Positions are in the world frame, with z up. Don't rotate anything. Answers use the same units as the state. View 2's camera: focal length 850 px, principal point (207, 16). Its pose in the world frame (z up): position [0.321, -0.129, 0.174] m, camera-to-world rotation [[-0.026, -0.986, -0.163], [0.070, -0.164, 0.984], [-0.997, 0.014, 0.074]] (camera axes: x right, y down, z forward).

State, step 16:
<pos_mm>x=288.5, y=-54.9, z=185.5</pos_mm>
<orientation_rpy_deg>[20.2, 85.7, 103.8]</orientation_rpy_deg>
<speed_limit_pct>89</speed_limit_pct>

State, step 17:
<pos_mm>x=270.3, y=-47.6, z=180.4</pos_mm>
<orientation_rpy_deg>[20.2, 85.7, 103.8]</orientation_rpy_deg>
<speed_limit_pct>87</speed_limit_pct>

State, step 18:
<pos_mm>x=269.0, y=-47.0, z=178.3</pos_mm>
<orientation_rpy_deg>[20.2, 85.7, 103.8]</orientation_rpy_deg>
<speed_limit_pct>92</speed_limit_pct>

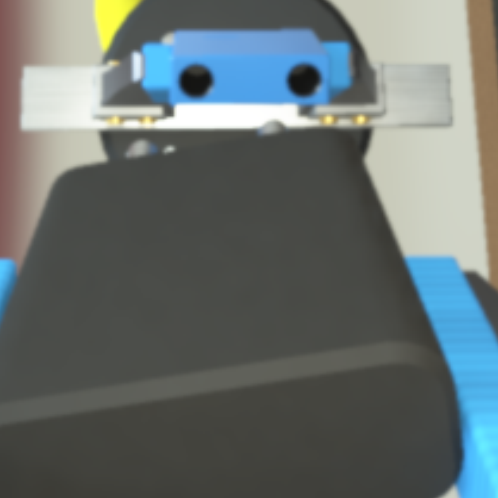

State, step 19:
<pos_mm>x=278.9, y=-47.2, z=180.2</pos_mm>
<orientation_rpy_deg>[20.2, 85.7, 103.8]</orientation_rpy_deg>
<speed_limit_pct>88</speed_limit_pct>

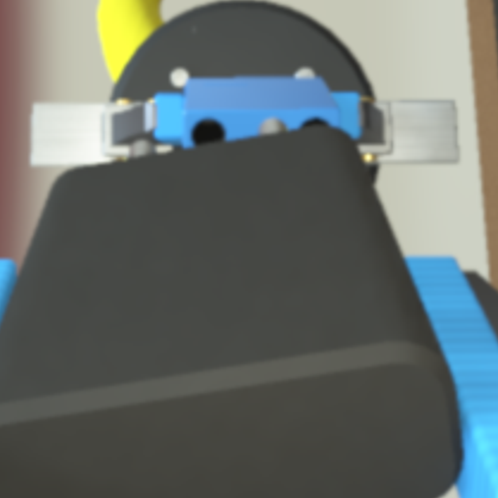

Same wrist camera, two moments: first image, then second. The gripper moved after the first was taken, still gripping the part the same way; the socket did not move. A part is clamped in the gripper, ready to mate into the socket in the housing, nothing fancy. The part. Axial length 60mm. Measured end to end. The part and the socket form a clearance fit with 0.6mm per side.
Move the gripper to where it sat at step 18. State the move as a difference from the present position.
x=-9.9, y=0.2, z=-1.9
